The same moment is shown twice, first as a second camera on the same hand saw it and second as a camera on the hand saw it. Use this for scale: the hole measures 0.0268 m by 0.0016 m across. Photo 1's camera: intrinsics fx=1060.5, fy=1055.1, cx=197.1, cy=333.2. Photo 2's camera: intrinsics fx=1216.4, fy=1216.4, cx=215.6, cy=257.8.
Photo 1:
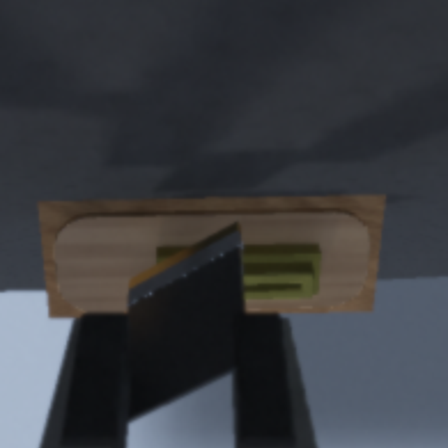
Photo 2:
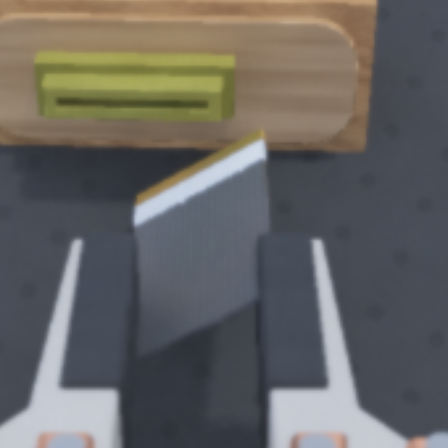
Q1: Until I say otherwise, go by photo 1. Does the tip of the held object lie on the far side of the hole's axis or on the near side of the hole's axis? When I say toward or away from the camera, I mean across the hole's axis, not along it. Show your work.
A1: Photo 1: tip at (184, 252), hole at (240, 288)
Photo 2: tip at (199, 165), hole at (132, 104)
Let g be the gap along the axis, d the offset away from photo 1's camera, and s the offset to the right in photo 1
s ≈ -11.0 mm
In photo 1 it looks -9.0 mm out along the axis: 0.53 g + 0.85 d + 0.04 s = -9.0
In photo 2 it looks 8.1 mm out along the axis: 0.48 g - 0.83 d + 0.27 s = 8.1
Solving: g = 2.7 mm, d = -11.8 mm
Final answer: near side

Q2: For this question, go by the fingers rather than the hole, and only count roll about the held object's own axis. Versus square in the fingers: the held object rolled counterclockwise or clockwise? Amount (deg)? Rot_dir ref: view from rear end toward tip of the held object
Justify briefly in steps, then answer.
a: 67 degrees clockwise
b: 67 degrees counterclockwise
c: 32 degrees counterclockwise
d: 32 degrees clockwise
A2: Across its tip, its midline runs from (131, 281) to (239, 222)
Square in the fingers, that would run from (120, 252) to (248, 252)
So it's rolled about 32° counterclockwise
Final answer: c

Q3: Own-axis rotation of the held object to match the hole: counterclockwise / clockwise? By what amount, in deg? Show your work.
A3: Across its tip, its midline runs from (131, 281) to (239, 222)
Matched to the hole, that would run from (120, 252) to (248, 252)
So it's rolled about 32° counterclockwise
Final answer: 32 degrees clockwise

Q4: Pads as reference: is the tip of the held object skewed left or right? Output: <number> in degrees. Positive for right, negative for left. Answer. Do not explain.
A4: 0

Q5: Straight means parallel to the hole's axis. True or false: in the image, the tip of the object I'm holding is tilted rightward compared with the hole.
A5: True

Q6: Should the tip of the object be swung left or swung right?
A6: It should be swung left.
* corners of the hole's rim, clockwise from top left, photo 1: (177, 286), (302, 283), (302, 290), (177, 292)
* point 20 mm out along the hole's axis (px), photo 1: (247, 340)
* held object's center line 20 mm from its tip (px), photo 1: (183, 305)
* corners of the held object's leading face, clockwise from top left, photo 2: (136, 195), (261, 128), (264, 133), (140, 200)
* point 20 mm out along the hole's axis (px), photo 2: (120, 162)
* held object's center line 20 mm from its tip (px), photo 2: (198, 225)
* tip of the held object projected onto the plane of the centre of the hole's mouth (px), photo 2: (200, 157)
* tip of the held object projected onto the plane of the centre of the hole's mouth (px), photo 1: (183, 246)
